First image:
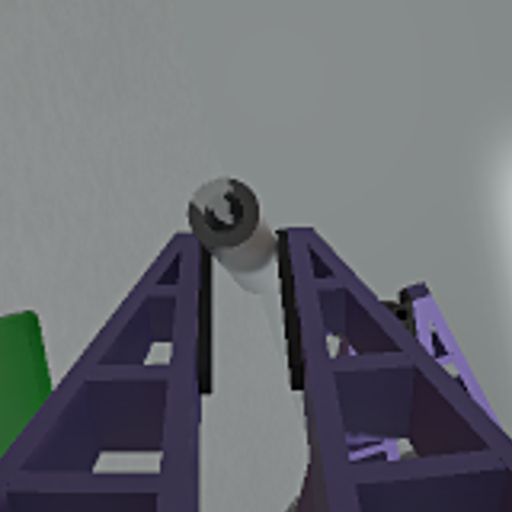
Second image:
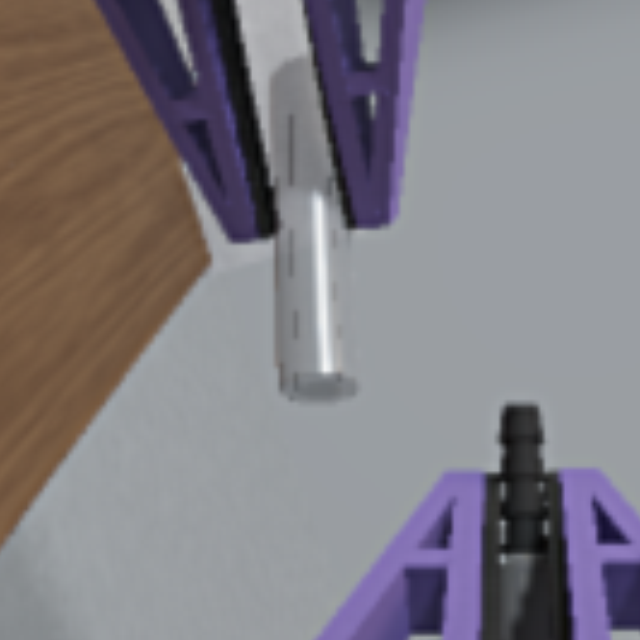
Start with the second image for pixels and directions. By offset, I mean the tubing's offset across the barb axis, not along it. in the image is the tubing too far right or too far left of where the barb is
too far left
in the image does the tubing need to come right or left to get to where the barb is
right
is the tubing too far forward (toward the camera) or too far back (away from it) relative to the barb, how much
too far back, 17.2 mm
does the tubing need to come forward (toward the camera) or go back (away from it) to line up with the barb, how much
forward, 17.2 mm
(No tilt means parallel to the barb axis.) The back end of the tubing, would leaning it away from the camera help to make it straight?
No
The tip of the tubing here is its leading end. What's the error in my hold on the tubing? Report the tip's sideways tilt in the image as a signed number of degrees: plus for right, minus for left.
5°
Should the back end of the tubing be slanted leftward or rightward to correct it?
It should be slanted rightward.
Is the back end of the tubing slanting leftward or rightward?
It slants leftward.
